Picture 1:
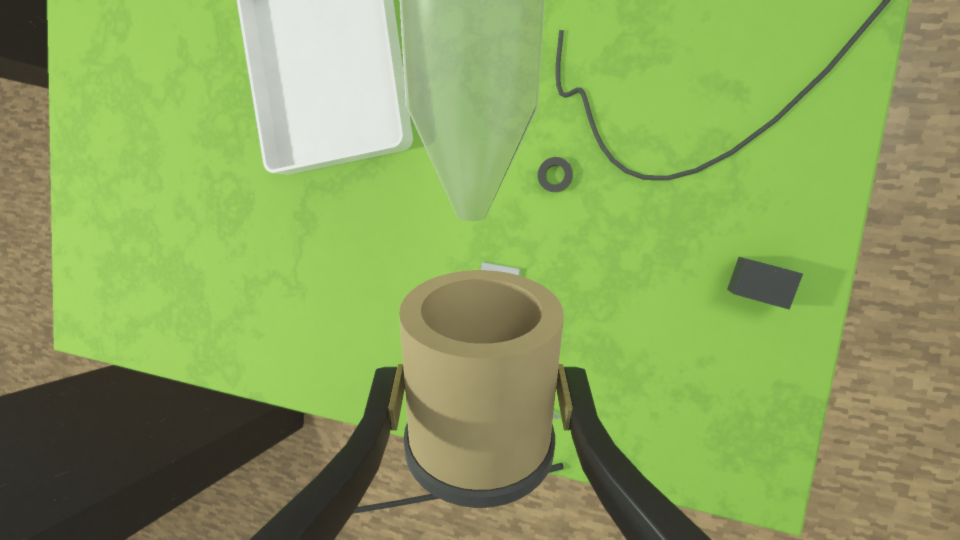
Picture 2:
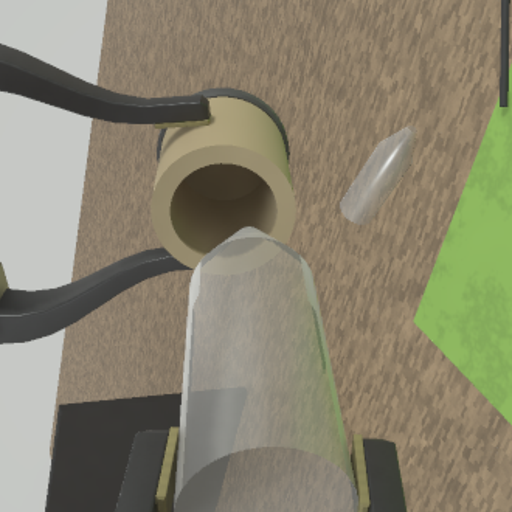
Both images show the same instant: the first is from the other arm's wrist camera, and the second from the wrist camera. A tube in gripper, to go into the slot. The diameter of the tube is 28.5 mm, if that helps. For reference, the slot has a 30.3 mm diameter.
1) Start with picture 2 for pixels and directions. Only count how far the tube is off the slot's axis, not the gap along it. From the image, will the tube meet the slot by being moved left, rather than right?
Yes
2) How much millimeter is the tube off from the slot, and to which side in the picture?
6.5 mm to the right
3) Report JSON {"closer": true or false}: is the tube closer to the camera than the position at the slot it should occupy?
{"closer": true}
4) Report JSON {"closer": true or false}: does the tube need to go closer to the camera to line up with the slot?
{"closer": false}
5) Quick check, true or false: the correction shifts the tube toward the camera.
False
